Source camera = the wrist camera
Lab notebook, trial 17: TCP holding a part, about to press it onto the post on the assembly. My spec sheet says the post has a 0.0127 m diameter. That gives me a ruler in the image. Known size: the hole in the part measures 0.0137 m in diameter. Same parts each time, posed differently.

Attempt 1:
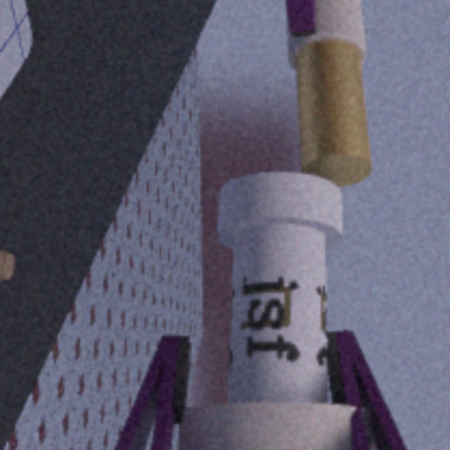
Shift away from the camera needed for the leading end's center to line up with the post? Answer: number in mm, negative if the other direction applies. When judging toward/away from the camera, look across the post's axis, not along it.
-4.6
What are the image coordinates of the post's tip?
(336, 171)
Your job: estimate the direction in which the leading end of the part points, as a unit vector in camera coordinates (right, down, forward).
[0.01, -0.88, 0.48]
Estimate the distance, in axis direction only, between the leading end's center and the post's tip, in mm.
1.6

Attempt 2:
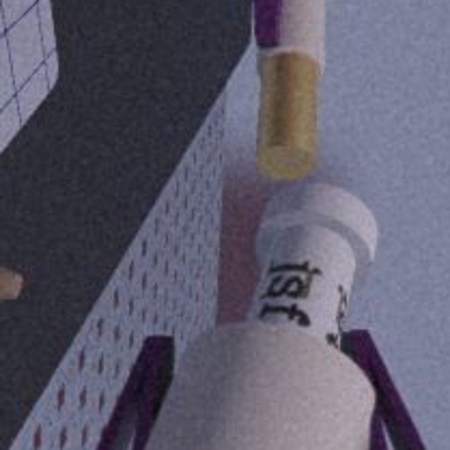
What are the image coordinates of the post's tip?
(285, 163)
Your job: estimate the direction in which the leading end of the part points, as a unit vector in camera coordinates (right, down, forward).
[0.23, -0.55, 0.80]
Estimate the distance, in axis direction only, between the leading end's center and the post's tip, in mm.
14.3

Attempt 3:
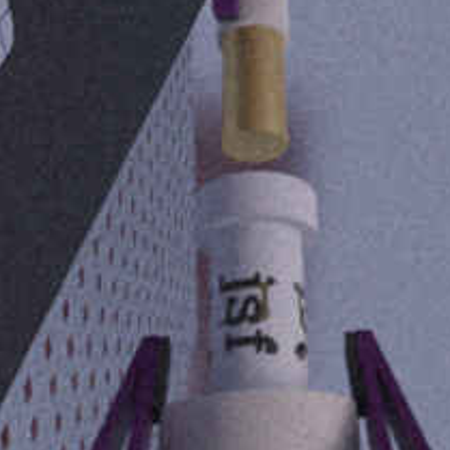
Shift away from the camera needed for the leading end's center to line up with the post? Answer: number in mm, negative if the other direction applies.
0.0
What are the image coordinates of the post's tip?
(254, 146)
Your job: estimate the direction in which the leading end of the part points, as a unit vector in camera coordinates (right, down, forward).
[-0.03, -0.84, 0.55]
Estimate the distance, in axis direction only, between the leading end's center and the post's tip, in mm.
11.0

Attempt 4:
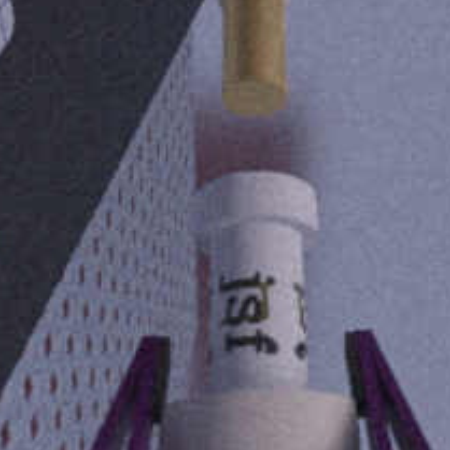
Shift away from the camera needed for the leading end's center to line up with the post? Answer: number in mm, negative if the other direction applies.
-4.7
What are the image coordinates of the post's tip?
(255, 98)
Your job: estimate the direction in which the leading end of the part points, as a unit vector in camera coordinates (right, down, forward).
[-0.03, -0.84, 0.55]
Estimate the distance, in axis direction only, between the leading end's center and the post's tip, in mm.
18.9

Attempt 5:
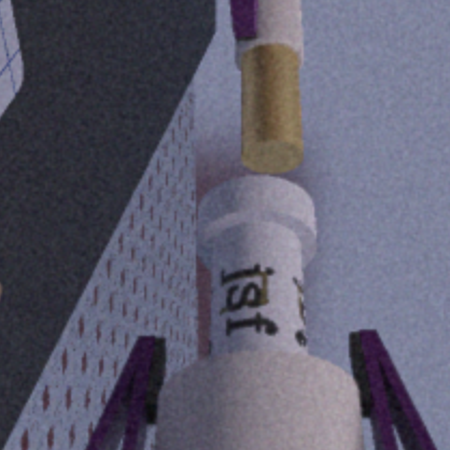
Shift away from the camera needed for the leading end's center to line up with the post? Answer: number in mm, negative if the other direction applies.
0.1
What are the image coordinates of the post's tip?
(272, 157)
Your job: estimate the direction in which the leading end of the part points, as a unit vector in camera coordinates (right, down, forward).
[-0.04, -0.68, 0.73]
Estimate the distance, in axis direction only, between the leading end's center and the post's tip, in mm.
12.4

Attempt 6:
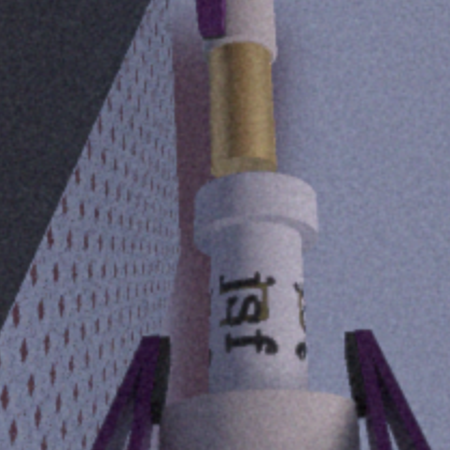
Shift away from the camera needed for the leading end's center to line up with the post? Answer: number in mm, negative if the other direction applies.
2.6
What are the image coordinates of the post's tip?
(243, 169)
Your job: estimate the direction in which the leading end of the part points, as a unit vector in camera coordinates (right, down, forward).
[-0.03, -0.84, 0.55]
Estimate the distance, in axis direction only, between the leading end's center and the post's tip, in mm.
6.9

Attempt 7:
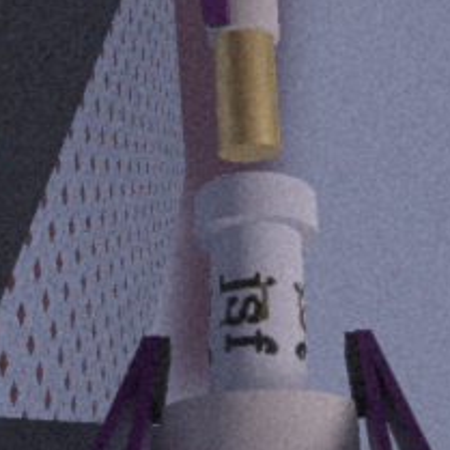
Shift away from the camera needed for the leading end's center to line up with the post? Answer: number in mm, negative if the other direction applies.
9.8
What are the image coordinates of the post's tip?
(250, 152)
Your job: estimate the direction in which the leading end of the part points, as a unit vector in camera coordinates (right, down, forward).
[-0.03, -0.84, 0.55]
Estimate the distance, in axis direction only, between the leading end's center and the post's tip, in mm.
11.8

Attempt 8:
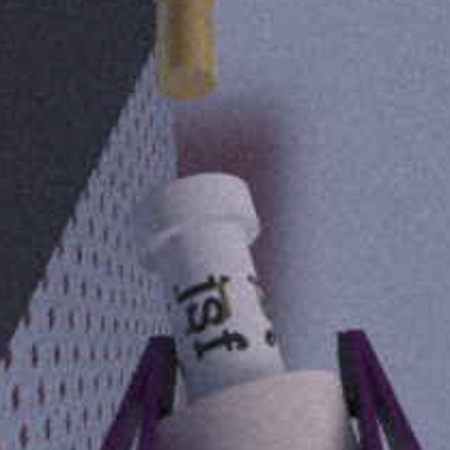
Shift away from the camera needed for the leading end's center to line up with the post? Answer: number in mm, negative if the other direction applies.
5.3
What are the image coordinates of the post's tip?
(186, 84)
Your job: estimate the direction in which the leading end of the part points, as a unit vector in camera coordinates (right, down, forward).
[-0.30, -0.79, 0.53]
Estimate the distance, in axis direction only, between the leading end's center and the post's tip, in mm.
30.7
